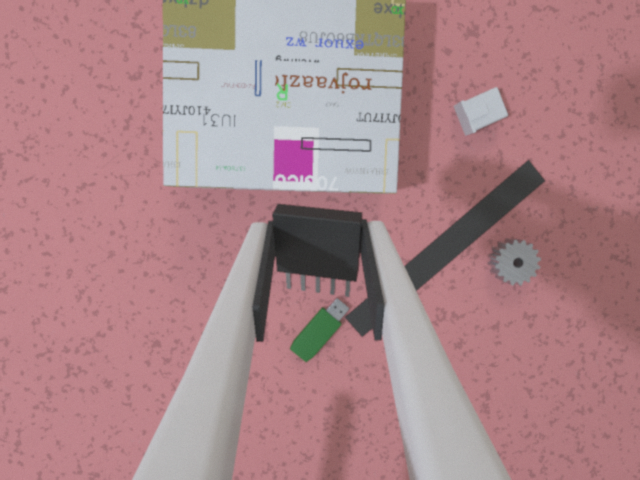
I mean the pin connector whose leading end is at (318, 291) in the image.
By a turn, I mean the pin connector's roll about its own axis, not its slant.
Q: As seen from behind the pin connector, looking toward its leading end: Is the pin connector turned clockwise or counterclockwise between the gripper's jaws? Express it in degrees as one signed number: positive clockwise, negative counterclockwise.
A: 12
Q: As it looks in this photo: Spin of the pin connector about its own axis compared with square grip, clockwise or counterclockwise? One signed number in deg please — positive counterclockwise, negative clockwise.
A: -12
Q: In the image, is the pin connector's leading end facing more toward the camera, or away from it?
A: Away
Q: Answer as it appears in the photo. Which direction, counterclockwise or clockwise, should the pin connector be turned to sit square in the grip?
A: Counterclockwise
